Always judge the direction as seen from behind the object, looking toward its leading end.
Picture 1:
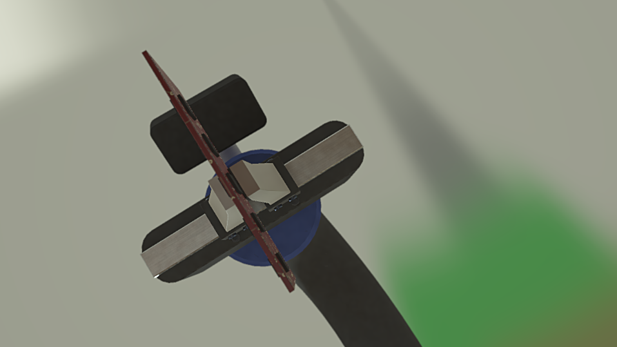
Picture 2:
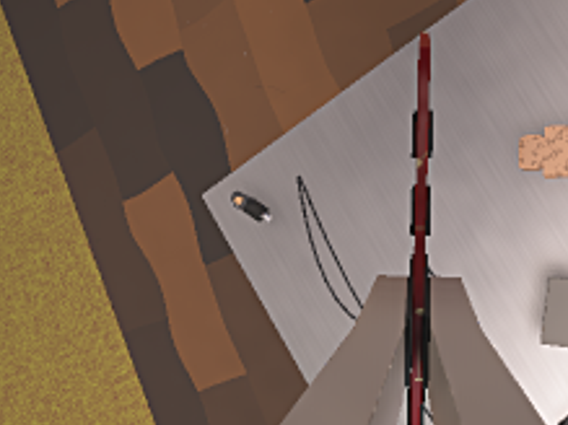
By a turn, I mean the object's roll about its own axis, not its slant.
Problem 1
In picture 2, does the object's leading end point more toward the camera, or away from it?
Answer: Away

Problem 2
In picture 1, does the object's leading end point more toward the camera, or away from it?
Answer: Toward
